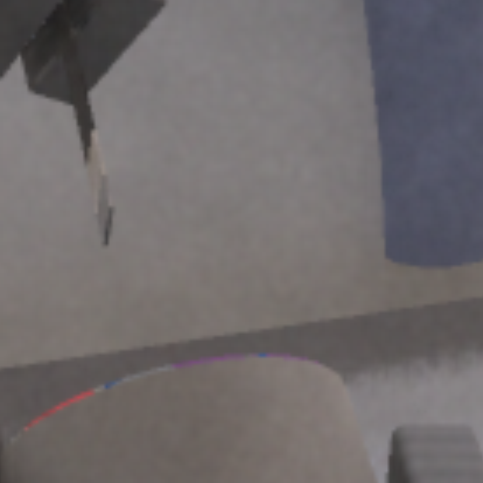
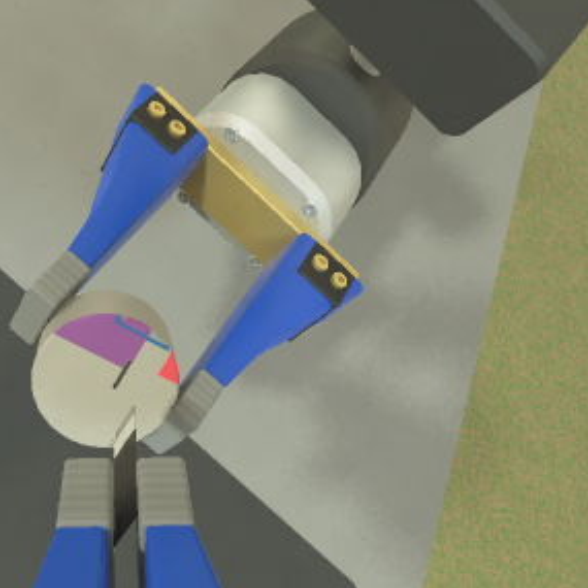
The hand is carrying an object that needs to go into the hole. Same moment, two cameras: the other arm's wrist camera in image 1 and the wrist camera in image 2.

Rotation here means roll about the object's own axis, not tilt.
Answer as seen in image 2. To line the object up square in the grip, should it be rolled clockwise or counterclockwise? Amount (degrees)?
Counterclockwise, 30.2 degrees
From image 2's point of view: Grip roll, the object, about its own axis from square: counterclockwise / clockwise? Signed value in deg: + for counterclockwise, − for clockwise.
-30.2
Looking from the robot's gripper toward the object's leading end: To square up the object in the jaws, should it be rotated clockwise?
No
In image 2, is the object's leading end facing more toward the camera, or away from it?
Away
